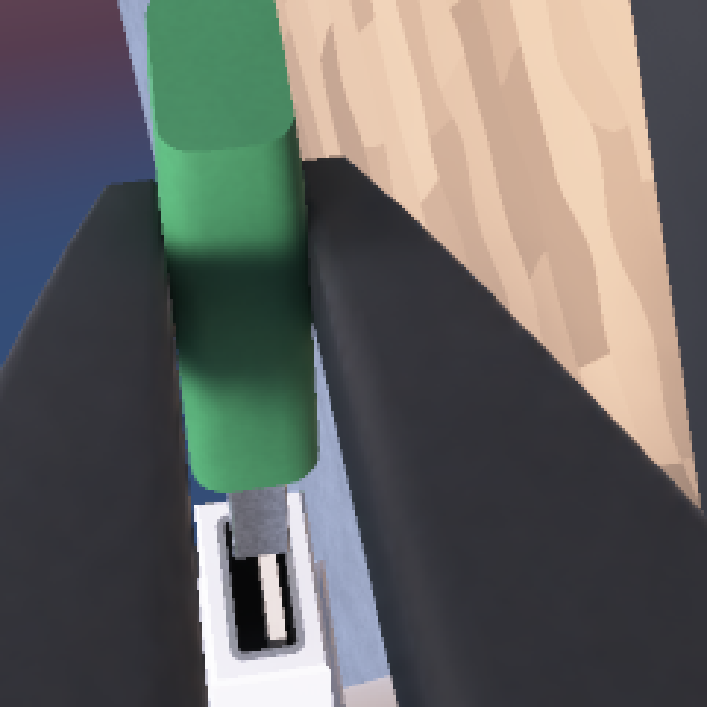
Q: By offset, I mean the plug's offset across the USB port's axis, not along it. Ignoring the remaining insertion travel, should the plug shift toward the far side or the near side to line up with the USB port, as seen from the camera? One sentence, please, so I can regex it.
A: It should shift toward the near side.
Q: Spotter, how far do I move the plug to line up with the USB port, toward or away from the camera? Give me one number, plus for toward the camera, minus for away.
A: +1.5 mm
